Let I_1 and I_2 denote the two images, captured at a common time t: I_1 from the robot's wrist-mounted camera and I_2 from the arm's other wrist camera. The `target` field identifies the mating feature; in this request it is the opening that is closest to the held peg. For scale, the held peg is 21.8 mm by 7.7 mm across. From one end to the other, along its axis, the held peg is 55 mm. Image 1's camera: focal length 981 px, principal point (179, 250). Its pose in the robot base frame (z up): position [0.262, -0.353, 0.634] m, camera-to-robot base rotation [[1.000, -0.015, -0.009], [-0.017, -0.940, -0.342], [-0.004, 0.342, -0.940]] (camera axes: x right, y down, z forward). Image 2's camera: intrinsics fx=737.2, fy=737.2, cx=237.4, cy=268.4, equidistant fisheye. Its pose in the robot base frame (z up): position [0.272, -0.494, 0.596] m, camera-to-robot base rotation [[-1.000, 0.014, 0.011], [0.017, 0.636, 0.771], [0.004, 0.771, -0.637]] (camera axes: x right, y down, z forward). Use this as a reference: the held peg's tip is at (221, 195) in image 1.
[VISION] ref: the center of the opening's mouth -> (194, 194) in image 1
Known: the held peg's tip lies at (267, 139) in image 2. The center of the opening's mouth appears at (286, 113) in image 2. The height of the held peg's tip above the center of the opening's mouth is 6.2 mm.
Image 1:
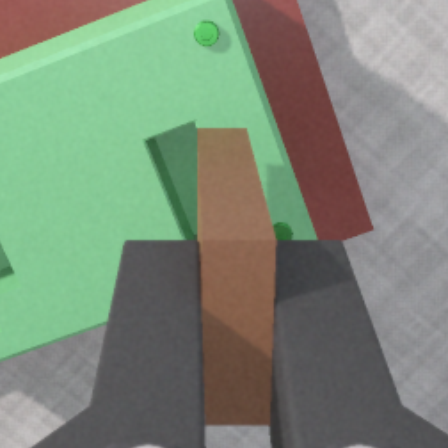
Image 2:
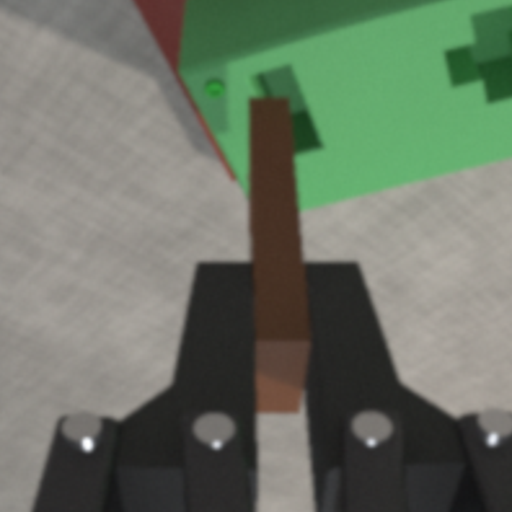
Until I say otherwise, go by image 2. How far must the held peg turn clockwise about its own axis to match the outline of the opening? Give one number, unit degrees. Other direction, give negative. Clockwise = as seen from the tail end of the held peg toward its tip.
-21

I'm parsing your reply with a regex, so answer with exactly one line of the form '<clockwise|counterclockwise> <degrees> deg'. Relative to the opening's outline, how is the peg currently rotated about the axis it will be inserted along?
clockwise 21 deg

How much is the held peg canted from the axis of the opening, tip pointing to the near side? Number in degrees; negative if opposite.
1

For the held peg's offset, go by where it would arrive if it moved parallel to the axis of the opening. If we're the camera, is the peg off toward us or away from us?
away from us

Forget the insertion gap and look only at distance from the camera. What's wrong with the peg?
Too far from the camera.

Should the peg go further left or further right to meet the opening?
right

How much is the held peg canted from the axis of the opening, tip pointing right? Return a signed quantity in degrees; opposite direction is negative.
0

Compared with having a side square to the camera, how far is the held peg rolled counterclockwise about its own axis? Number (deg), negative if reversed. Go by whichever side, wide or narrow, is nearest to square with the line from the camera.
-4
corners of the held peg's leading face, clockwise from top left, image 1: (197, 127), (246, 127), (243, 259), (196, 259)
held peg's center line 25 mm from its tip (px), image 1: (226, 246)
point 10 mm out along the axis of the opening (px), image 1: (195, 212)
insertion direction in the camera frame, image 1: [0.00, -0.34, 0.94]
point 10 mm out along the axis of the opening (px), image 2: (289, 145)
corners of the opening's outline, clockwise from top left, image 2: (247, 77), (289, 65), (322, 147), (284, 157)
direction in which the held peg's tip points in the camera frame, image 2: [-0.01, -0.78, 0.63]
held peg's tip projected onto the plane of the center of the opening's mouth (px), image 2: (266, 120)
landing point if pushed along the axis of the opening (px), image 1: (219, 184)

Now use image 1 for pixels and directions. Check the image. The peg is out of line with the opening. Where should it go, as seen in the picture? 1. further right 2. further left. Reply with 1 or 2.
2

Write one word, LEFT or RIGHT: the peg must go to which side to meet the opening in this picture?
LEFT
